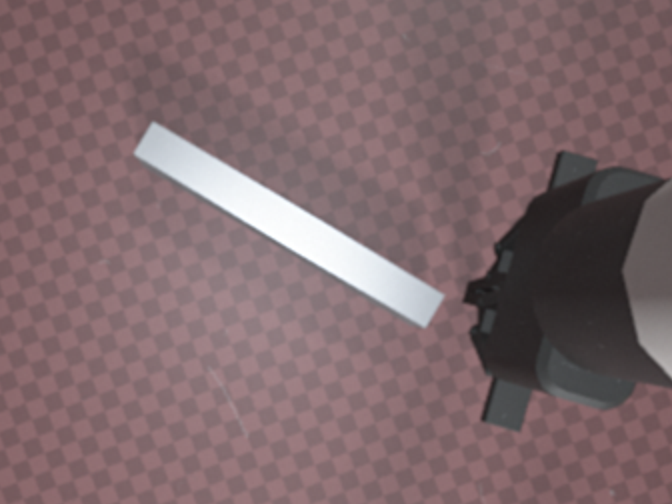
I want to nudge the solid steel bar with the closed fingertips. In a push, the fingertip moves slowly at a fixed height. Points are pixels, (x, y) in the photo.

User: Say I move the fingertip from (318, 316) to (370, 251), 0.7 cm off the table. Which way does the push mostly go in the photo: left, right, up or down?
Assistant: up

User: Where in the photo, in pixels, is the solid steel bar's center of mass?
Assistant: (287, 228)

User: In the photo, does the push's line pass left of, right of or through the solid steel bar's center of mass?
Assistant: Right of it

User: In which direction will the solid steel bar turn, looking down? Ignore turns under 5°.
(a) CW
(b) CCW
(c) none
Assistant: b
